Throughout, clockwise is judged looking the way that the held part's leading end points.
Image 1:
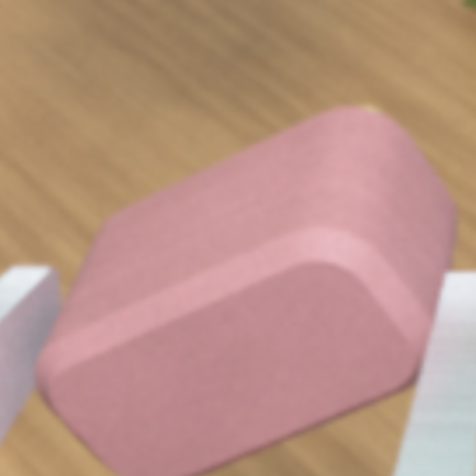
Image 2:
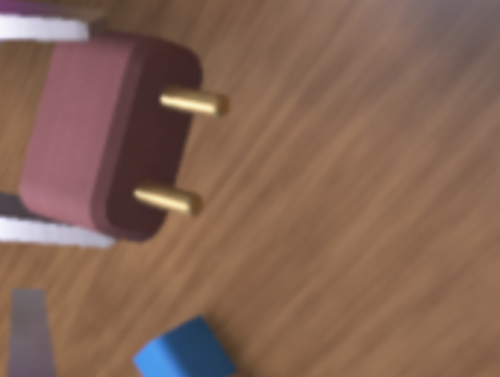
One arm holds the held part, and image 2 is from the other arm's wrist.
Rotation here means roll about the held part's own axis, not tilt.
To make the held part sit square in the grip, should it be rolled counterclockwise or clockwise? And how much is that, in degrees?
29 degrees clockwise
